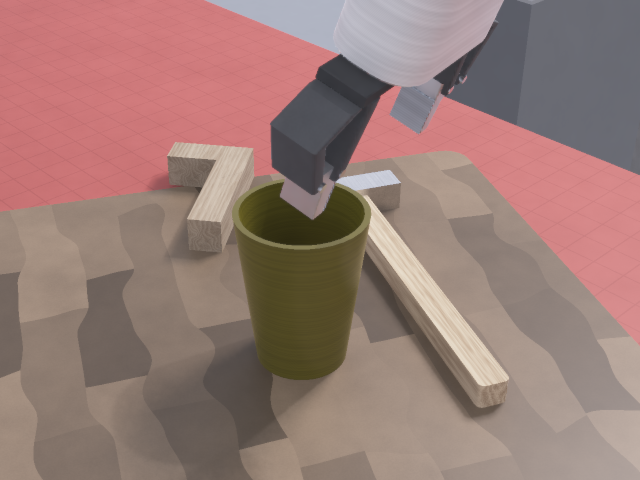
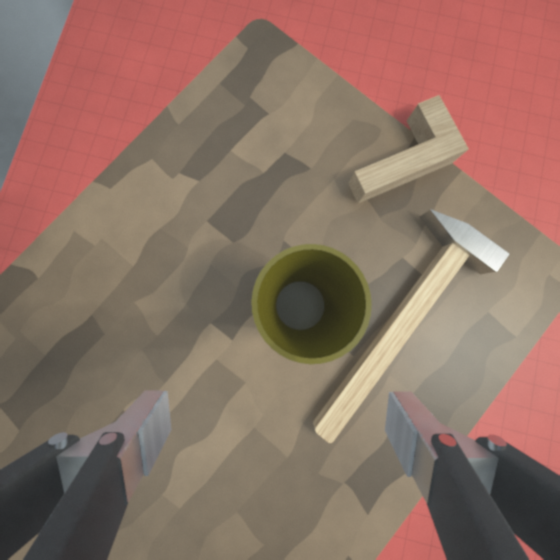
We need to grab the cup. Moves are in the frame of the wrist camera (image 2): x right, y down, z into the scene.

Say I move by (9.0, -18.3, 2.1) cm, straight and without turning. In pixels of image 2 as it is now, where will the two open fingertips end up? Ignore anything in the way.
(372, 12) and (555, 14)

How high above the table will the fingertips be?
15.0 cm

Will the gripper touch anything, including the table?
No.
